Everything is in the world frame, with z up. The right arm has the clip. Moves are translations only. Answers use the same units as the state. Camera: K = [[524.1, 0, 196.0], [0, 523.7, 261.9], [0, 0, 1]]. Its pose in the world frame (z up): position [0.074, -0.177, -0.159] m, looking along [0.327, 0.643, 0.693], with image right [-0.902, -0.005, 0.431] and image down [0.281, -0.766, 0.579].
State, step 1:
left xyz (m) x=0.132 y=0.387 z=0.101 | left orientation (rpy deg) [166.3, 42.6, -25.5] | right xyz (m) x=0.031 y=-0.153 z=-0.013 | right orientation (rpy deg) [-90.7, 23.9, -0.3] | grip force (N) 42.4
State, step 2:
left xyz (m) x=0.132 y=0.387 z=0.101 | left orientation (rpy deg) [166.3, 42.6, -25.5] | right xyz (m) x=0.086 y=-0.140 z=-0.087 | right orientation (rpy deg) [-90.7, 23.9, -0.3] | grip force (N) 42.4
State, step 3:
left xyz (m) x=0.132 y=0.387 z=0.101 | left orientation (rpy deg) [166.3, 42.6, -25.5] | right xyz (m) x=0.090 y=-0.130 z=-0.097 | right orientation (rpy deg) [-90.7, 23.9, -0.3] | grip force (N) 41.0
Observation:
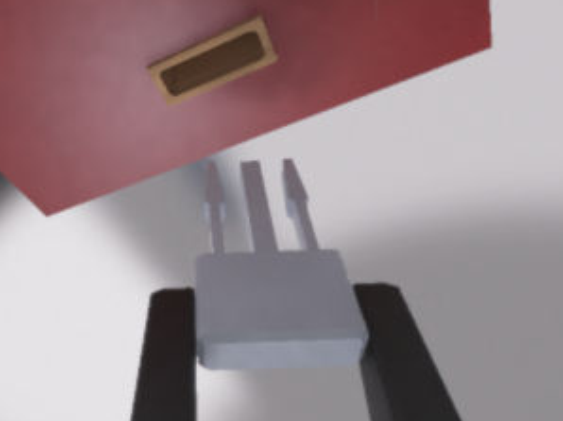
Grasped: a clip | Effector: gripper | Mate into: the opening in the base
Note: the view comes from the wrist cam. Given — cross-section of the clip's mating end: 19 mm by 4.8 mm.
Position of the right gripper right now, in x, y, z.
x=0.090 y=-0.130 z=-0.097
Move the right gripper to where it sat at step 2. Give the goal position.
x=0.086 y=-0.140 z=-0.087
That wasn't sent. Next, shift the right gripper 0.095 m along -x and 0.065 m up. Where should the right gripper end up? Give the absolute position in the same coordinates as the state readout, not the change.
x=-0.005 y=-0.130 z=-0.032
